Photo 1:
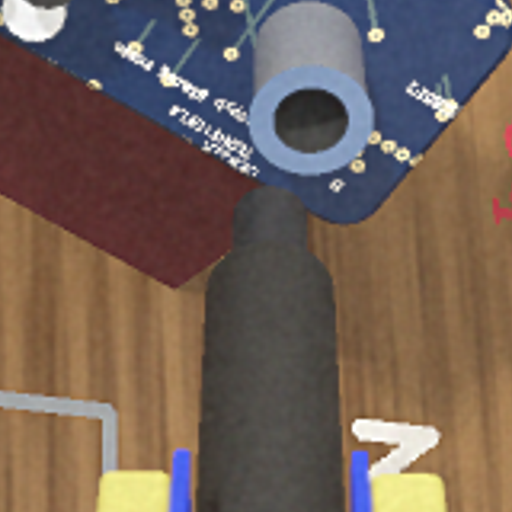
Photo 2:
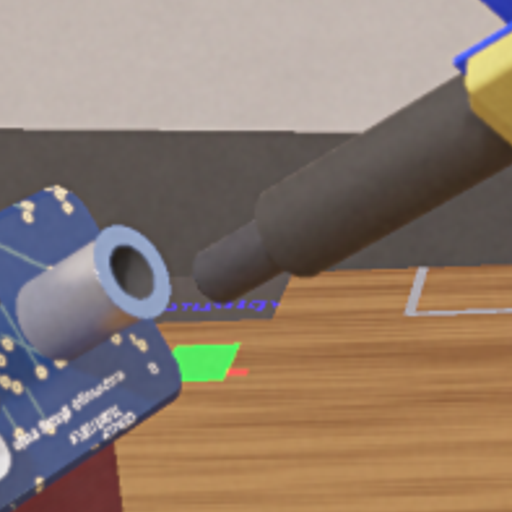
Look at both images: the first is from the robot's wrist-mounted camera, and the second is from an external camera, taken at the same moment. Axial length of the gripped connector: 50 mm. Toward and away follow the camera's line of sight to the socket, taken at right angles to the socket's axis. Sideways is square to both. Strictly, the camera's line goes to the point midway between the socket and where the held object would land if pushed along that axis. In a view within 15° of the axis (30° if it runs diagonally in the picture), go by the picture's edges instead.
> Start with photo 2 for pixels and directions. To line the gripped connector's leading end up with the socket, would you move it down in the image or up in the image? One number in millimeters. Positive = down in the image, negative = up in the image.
-4
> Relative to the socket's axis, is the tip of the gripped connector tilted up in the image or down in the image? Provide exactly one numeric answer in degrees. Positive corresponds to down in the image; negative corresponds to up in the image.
0
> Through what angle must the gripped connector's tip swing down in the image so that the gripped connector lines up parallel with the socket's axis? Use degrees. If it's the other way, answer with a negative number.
0
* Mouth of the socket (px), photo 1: (310, 120)
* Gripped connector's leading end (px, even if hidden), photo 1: (269, 211)
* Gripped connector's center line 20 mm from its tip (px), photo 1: (270, 371)
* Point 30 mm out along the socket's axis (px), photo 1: (319, 348)
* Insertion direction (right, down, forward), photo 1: [0.08, -0.54, 0.84]
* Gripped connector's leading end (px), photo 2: (209, 281)
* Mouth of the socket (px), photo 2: (132, 272)
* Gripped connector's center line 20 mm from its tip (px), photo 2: (361, 191)
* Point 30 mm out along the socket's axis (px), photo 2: (355, 136)
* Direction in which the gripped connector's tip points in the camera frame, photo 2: [-0.73, 0.39, 0.56]
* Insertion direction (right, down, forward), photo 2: [-0.73, 0.39, 0.56]
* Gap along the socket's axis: 8 mm
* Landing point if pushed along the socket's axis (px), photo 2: (151, 314)
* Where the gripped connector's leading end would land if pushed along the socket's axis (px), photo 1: (269, 157)
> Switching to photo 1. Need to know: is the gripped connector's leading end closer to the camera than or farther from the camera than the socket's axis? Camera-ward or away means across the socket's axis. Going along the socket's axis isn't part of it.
Farther
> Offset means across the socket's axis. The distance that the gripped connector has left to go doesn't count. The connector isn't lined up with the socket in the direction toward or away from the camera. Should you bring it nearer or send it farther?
Nearer
